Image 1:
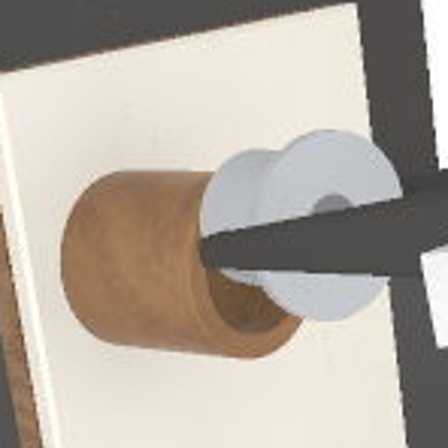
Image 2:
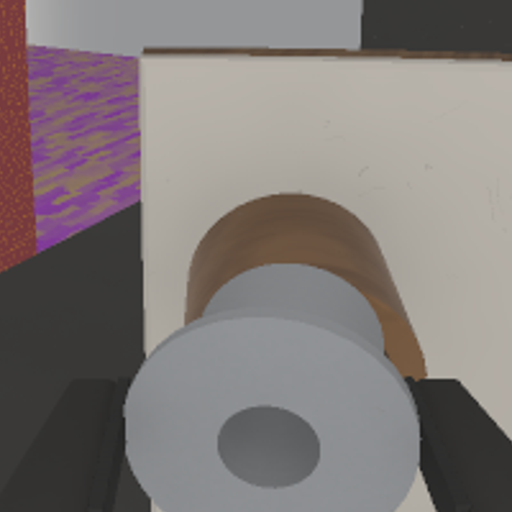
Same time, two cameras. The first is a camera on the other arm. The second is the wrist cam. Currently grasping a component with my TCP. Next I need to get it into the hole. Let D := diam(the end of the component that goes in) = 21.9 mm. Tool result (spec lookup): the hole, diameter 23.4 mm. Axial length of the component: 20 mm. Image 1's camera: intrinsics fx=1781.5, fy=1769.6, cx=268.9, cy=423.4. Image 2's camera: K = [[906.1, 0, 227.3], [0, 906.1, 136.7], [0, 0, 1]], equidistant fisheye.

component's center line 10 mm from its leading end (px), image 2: [280, 394]
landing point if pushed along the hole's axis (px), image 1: [238, 215]
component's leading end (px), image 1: [255, 216]
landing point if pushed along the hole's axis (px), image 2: [288, 332]

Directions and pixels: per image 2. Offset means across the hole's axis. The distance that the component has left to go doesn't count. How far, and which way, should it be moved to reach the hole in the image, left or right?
0.8 mm right

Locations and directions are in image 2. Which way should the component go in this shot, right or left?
It should go right.
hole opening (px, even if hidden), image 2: [304, 395]
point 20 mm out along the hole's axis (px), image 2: [319, 494]
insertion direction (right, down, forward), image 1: [-0.73, -0.10, 0.68]
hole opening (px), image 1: [256, 266]
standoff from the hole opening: 3.7 mm

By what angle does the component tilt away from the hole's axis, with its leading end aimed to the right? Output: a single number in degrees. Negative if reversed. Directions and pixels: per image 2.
10

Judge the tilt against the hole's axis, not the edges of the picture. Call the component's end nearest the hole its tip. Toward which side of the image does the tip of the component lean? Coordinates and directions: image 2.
Right
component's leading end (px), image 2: [290, 347]

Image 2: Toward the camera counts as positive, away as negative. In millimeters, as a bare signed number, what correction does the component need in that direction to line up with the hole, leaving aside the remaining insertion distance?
-9.3
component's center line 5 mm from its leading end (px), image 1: [273, 218]
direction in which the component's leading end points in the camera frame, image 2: [0.17, -0.29, 0.94]
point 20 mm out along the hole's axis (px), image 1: [347, 271]

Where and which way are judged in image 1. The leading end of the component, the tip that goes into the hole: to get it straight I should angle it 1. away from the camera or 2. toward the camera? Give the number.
2

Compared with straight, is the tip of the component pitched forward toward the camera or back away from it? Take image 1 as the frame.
The tip is pitched back away from the camera.

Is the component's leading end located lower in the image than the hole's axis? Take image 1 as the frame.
no

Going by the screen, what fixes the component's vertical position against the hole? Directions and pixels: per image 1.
Bring it lower
